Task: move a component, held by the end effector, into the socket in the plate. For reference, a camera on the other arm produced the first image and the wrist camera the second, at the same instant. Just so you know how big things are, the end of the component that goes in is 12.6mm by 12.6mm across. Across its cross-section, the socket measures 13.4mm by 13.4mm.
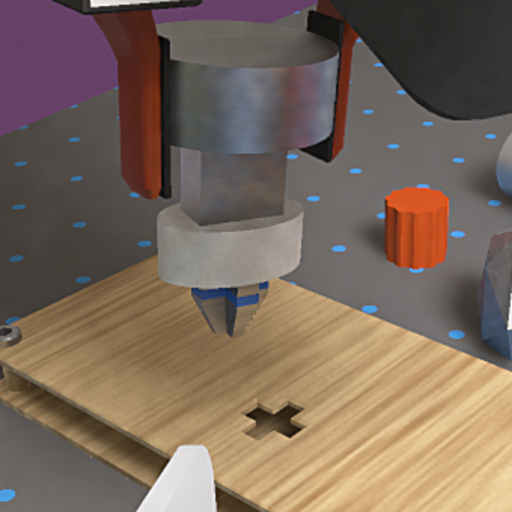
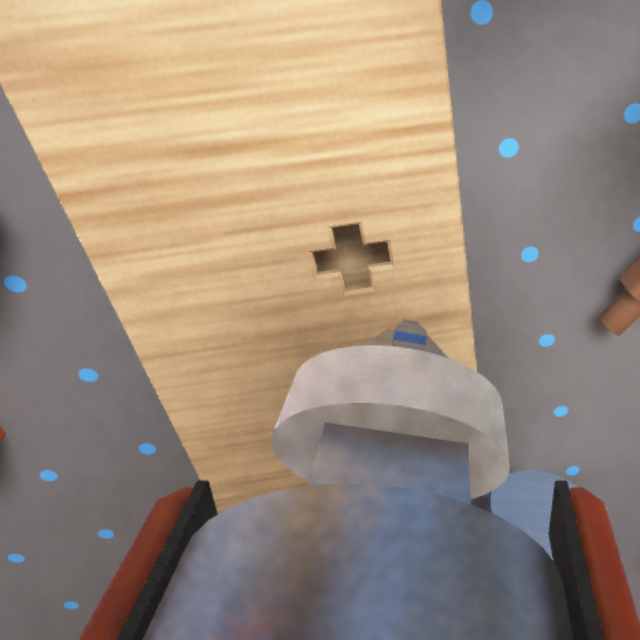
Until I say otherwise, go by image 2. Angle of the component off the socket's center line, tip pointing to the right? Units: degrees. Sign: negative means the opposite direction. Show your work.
Tip at (406, 337)
30 mm back along its center line: (383, 527)
If it were straight, that would be at (422, 536)
The difference has a component of 38.6 px to the left
At about 10.7 px/mm, that's 38.6 / 10.7 = 3.6 mm
Its back end leans asin(3.6 / 30) = 7° that way, so its tip points to the right
Final answer: 7
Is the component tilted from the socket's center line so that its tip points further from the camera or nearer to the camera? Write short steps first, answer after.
If it were straight, the component would be seen about 39° from end-on
It's seen about 36° from end-on
Its back end leans 39 - 36 = 3° nearer to the camera, so its tip points further from the camera
Final answer: Further
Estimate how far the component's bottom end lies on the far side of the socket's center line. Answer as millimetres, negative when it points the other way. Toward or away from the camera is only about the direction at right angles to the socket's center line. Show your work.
Image 2: tip at (406, 337), socket at (352, 260)
Image 1: tip at (228, 329), socket at (272, 417)
Let g be the gap along the axis, d the offset away from image 2's camera, and s the offset to the right in image 2
s ≈ 8.7 mm
In image 2 it looks 10.4 mm out along the axis: 0.51 g + 0.86 d - 0.07 s = 10.4
In image 1 it looks 16.0 mm out along the axis: 0.81 g + 0.48 d - 0.33 s = 16.0
Solving: g = 24.2 mm, d = -1.6 mm
Final answer: -1.6
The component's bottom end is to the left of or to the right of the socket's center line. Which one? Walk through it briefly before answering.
Tip at (406, 337), socket at (352, 260)
Gap along the axis ≈ 24.0 mm
Pushed straight in, it lands at (400, 253)
Its miss has a component of 48.4 px to the right
Scale that way ≈ 5.59 px/mm
Offset = 48.4 / 5.59 = 8.7 mm
Final answer: Right
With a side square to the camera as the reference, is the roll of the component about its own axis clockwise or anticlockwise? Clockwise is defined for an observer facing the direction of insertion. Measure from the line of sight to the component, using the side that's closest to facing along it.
Clockwise
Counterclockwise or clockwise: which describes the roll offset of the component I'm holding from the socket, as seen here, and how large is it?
Clockwise, 17°.
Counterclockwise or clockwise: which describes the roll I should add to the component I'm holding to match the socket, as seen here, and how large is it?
Counterclockwise, 17°.
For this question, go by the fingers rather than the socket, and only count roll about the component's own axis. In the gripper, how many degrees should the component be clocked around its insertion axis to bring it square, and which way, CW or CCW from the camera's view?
11° CCW
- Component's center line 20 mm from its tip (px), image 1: (232, 222)
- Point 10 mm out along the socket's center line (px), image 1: (269, 374)
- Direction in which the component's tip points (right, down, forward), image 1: [-0.12, 0.79, 0.60]
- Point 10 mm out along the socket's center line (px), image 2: (349, 291)
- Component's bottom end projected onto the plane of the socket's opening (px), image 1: (241, 438)
